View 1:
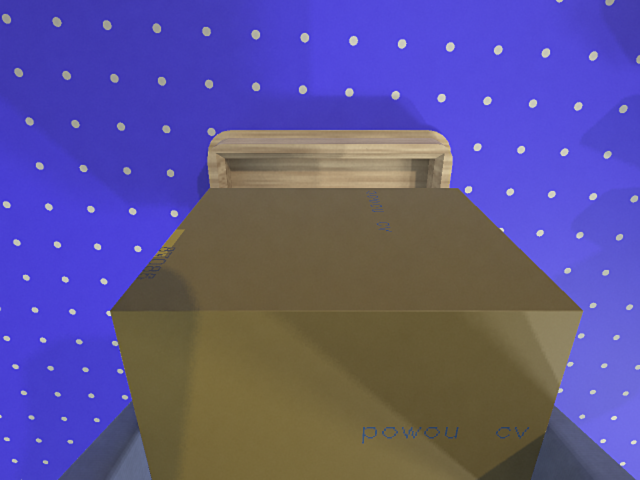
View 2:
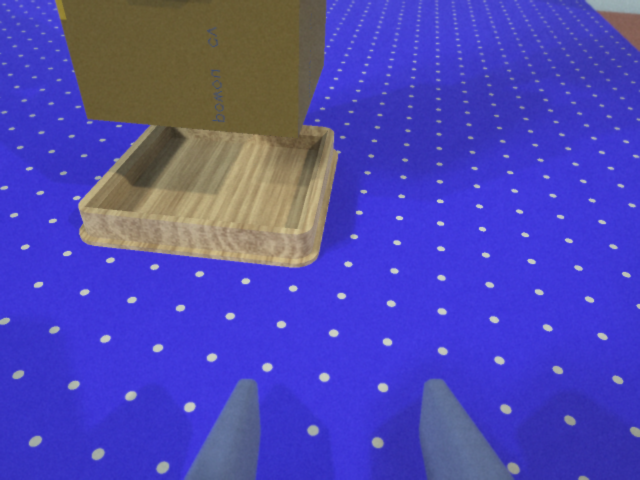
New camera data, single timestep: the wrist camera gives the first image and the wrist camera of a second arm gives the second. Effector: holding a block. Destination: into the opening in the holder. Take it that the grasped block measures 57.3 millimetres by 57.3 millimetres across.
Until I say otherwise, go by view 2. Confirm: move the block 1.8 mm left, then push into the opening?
Yes. It's already straight, so go ahead.
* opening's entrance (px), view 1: [329, 256]
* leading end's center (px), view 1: [332, 294]
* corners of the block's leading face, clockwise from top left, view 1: [209, 187], [457, 187], [430, 379], [231, 379]
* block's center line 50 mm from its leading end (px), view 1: [341, 467]
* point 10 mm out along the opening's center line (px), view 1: [329, 270]
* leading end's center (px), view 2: [221, 88]
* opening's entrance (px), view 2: [222, 163]
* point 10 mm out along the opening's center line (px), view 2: [220, 136]
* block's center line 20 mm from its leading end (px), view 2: [215, 20]
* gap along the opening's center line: 26.5 mm
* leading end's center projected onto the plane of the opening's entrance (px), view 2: [228, 164]
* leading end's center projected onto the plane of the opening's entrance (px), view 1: [329, 250]
